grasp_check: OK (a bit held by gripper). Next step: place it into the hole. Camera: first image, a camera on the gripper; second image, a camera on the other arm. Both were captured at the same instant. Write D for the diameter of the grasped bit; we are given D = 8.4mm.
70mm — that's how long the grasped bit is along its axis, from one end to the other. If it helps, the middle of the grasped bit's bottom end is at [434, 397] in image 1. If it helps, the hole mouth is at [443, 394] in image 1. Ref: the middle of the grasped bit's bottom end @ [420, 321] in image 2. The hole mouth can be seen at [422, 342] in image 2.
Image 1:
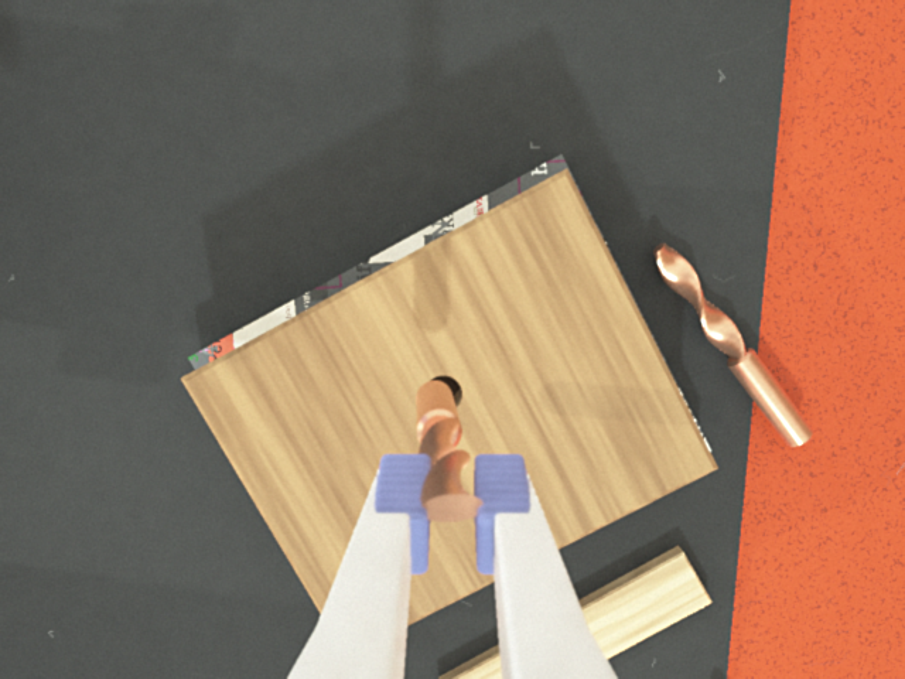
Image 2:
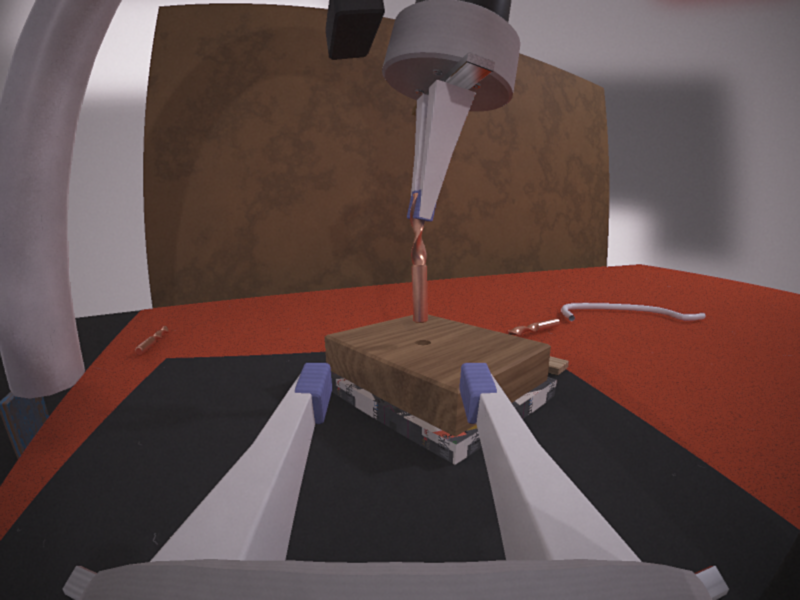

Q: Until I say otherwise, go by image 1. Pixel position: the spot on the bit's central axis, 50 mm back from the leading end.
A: [444, 462]

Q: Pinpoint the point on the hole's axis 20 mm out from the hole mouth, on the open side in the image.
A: [442, 413]

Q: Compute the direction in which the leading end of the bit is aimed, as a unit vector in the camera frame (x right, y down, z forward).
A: [-0.06, -0.12, 0.99]

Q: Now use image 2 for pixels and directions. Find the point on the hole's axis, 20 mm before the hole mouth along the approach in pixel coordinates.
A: [422, 308]

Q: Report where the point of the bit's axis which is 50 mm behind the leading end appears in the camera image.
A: [418, 230]

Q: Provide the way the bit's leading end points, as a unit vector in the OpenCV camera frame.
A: [0.04, 0.99, 0.16]

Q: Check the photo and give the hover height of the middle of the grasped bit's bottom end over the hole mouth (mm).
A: 13.0 mm

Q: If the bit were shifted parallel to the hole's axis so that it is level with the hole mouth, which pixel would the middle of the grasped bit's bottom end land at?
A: [420, 343]

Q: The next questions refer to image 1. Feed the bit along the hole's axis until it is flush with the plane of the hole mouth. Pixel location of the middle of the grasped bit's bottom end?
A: [435, 386]

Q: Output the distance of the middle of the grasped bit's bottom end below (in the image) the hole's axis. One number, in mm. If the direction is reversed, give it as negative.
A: -1.9

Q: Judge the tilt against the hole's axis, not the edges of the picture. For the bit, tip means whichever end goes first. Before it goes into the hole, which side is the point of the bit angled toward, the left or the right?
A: It's angled toward the left.

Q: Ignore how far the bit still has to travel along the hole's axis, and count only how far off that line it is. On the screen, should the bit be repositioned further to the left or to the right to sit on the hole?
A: It should be repositioned further to the right.

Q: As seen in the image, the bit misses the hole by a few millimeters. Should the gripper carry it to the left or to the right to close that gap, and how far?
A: To the right, 1.9 mm
